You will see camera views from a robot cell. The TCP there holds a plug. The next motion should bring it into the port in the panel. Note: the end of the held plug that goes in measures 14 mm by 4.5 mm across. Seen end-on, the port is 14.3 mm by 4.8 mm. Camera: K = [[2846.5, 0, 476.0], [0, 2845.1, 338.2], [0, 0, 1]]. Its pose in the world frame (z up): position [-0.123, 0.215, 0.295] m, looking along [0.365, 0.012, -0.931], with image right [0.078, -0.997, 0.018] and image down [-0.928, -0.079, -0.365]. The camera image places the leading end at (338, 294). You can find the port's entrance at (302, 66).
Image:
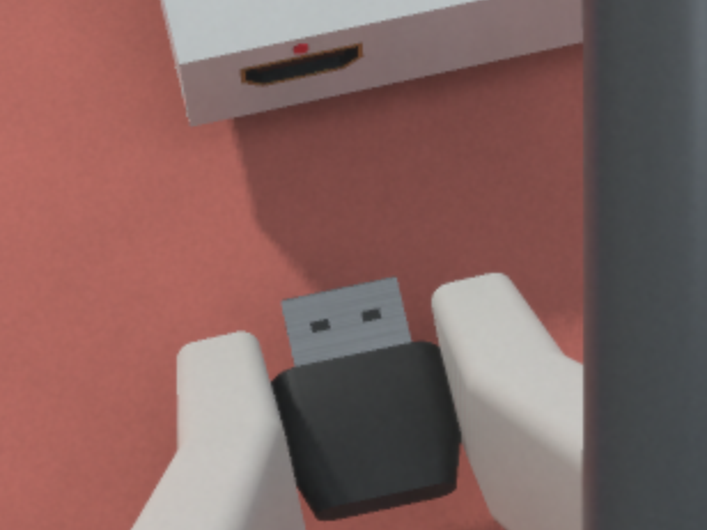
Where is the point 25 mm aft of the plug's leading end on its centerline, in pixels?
(383, 490)
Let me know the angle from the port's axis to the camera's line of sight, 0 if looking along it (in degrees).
63°
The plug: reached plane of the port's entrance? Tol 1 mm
No
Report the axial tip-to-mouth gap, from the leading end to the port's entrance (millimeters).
31.9 mm
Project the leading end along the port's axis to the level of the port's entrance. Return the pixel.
(280, 61)
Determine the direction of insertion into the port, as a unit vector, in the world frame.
[0.95, 0.32, 0.00]
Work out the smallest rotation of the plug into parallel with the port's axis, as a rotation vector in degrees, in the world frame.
[-1, 2, 1]
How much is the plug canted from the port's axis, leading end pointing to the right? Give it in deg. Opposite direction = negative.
1
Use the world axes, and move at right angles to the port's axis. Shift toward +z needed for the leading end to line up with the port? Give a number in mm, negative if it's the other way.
-2.7
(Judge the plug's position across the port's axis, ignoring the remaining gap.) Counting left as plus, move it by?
-2.5 mm
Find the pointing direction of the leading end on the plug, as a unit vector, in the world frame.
[0.95, 0.30, 0.03]
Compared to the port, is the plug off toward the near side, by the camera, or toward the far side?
Toward the near side, 2.9 mm.
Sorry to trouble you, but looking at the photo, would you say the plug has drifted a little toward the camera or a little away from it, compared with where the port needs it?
toward
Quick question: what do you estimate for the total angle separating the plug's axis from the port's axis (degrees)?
2°
